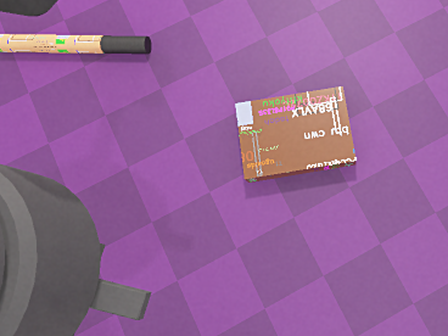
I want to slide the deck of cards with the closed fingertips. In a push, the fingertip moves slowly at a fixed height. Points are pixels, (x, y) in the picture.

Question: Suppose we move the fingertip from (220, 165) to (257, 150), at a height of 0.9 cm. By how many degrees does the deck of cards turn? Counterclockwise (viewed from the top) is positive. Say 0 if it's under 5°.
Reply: 0
